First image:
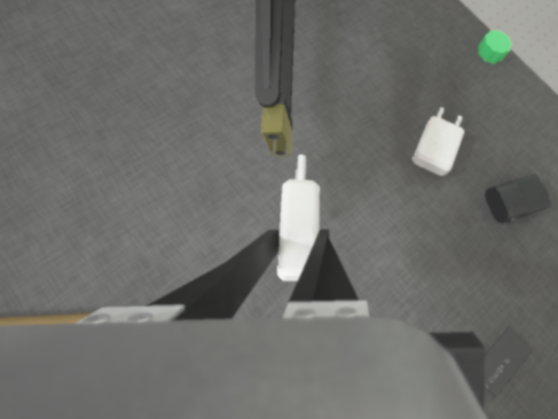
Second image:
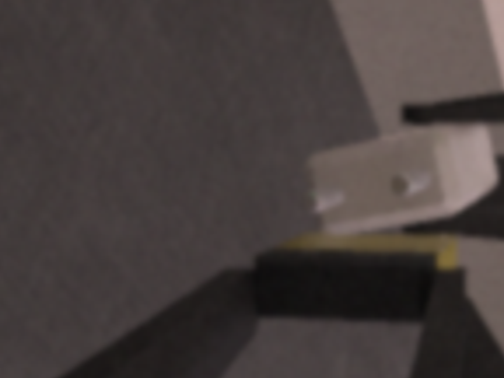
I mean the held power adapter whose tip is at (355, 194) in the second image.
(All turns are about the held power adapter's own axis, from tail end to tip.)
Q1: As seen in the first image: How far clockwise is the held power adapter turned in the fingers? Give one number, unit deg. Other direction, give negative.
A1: 12
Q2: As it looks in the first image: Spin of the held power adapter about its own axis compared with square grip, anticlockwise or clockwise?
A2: Clockwise
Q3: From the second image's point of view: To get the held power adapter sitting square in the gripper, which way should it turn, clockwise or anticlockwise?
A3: Clockwise
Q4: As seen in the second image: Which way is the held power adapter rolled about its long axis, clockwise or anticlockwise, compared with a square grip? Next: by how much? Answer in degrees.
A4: 12 degrees anticlockwise
